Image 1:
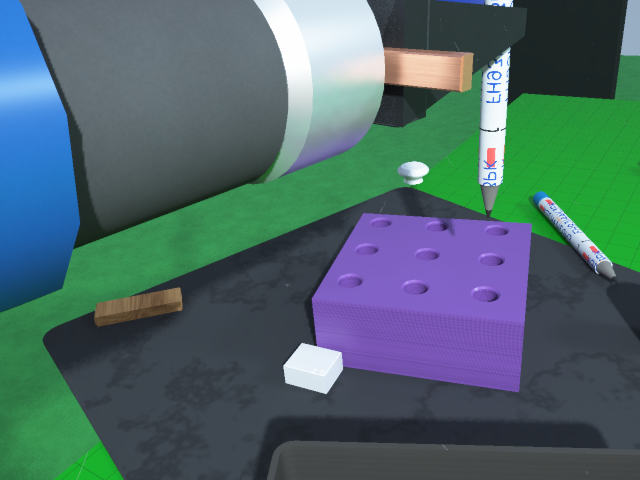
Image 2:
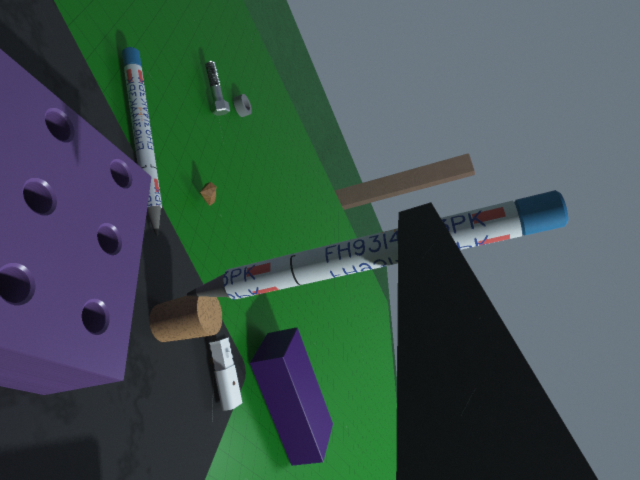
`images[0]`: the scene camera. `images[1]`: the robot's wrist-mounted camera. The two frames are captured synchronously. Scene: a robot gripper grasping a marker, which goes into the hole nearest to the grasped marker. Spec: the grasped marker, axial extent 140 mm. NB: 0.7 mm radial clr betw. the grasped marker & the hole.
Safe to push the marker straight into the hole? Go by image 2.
Yes. It's lined up and straight, so push it straight in.
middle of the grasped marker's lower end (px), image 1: [488, 217]
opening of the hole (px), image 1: [485, 293]
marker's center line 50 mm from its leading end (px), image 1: [492, 123]
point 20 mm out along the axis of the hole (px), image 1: [486, 262]
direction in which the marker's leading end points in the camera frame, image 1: [0.09, 0.88, 0.46]
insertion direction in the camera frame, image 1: [0.09, 0.88, 0.46]
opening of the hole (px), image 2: [96, 316]
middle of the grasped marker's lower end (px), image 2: [187, 294]
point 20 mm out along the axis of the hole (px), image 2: [134, 307]
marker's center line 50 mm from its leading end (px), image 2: [302, 267]
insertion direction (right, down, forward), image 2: [-0.93, 0.23, 0.28]
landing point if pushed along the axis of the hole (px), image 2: [95, 316]
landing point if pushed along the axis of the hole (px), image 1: [484, 293]
